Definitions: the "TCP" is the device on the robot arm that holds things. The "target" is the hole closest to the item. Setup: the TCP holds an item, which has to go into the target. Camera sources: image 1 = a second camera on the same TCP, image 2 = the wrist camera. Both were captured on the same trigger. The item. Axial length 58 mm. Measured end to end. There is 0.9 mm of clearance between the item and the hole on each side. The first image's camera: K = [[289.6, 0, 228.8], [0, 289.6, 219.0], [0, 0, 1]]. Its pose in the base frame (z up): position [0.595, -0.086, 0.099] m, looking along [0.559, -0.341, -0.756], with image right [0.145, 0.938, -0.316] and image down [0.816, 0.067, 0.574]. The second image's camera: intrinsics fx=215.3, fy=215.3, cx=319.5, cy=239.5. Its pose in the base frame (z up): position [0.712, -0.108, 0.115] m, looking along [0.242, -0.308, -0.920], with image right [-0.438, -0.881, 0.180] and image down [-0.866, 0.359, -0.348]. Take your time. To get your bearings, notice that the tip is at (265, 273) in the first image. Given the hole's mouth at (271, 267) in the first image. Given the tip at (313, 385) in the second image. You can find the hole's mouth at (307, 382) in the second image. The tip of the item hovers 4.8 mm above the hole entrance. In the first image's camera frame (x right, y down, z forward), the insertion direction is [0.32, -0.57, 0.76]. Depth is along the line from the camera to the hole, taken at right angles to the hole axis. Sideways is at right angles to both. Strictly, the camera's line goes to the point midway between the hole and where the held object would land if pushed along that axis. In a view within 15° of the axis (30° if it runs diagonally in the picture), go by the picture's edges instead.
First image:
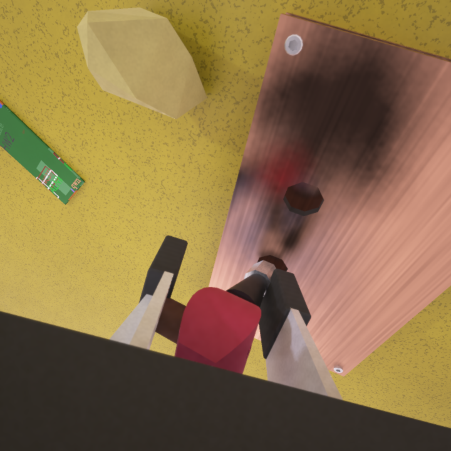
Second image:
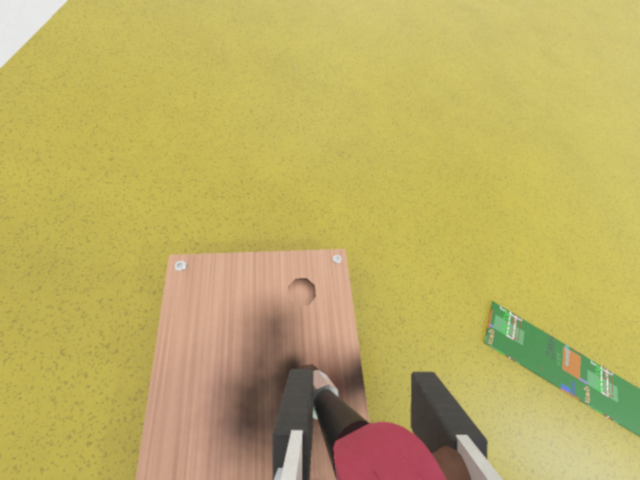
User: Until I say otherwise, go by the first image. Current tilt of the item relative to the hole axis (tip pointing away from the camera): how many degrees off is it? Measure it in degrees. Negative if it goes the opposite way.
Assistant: +19
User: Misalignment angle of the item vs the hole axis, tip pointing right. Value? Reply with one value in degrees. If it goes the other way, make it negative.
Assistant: +10
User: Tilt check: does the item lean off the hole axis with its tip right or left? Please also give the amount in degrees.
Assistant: Right, 10°
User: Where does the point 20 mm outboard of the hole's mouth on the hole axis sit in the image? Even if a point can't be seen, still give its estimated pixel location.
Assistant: (260, 303)
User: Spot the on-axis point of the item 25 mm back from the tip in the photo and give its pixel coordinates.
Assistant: (243, 302)
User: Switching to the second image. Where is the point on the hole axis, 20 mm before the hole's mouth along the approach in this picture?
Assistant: (315, 398)
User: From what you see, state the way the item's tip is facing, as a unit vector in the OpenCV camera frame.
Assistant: [-0.39, 0.04, 0.92]
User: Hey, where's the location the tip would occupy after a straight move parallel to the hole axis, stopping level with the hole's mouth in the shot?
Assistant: (311, 381)
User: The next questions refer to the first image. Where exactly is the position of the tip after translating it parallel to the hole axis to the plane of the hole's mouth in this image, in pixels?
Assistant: (267, 265)
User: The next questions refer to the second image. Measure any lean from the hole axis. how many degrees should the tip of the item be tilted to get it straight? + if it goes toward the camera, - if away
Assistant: -21°
